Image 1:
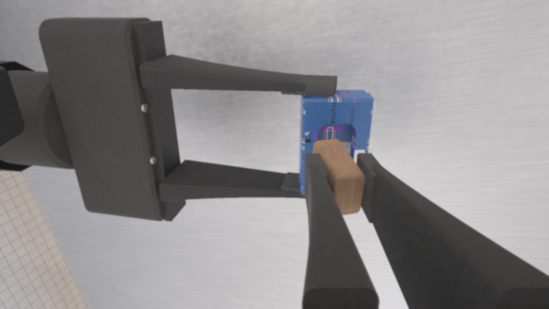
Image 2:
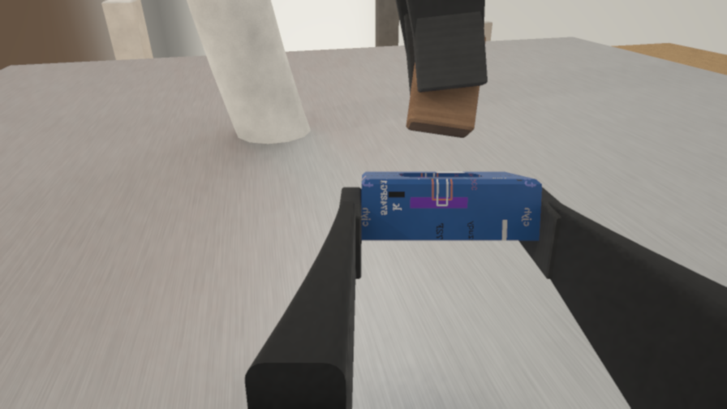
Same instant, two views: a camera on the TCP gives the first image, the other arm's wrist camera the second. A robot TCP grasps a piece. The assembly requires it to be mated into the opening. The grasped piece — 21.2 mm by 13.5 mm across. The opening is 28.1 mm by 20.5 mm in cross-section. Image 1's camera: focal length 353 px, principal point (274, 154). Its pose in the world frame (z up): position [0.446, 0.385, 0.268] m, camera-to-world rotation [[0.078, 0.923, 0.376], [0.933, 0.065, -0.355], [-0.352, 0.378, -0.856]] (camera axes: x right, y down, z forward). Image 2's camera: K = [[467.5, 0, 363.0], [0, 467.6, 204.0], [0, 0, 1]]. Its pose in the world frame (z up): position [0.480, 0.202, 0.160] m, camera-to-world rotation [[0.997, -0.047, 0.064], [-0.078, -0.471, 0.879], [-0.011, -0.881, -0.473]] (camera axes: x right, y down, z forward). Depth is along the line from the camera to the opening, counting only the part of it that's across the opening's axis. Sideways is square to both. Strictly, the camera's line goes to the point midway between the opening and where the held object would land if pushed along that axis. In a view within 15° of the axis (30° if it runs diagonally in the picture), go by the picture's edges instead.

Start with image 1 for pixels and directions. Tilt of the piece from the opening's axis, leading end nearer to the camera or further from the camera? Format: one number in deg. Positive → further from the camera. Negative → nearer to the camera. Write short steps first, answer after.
If it were straight, the piece would be seen about 26° from end-on
It's seen about 39° from end-on
Its rear end leans 39 - 26 = 13° further from the camera, so its leading end points nearer to the camera
Answer: -13

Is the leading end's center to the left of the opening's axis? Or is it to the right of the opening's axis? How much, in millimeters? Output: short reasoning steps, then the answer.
Leading end at (324, 157), opening at (335, 148)
Gap along the axis ≈ 15.3 mm
Pushed straight in, it lands at (321, 145)
Its miss has a component of 12.7 px to the left
Scale that way ≈ 1.88 px/mm
Offset = 12.7 / 1.88 = 6.8 mm
Answer: Left, 6.8 mm

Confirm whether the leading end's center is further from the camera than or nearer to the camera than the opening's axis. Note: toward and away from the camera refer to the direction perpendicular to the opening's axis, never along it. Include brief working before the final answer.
Image 1: leading end at (324, 157), opening at (335, 148)
Image 2: leading end at (438, 130), opening at (439, 174)
Let g be the gap along the axis, d the offset away from image 1's camera, and s the offset to the right in image 1
s ≈ -6.7 mm
In image 1 it looks 2.2 mm out along the axis: 0.42 g + 0.9 d + 0.04 s = 2.2
In image 2 it looks 14.7 mm out along the axis: 1.0 g + 0.04 d + 0.07 s = 14.7
Solving: g = 15.3 mm, d = -4.4 mm
Answer: Nearer

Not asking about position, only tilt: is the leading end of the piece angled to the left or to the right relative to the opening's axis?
Left

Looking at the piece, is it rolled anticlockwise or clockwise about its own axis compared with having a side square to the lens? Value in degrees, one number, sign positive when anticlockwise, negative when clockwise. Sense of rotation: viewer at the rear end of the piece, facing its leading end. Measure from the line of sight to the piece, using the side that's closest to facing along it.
-30
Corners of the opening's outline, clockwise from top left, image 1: (317, 124), (357, 123), (352, 171), (315, 172)
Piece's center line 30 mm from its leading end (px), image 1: (347, 195)
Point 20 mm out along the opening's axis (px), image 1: (342, 165)
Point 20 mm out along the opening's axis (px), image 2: (441, 116)
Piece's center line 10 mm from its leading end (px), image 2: (442, 100)
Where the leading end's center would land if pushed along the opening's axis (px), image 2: (437, 176)

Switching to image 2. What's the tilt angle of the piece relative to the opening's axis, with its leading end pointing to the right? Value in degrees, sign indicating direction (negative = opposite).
-6

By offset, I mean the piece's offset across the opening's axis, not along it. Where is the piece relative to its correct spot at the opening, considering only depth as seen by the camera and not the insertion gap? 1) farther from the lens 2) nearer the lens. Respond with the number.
2

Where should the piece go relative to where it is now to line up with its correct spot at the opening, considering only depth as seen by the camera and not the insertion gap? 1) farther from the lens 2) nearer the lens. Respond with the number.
1

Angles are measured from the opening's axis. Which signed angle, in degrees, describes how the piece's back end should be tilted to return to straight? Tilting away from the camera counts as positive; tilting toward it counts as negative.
-14°

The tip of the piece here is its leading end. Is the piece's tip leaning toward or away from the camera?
It's leaning toward the camera.
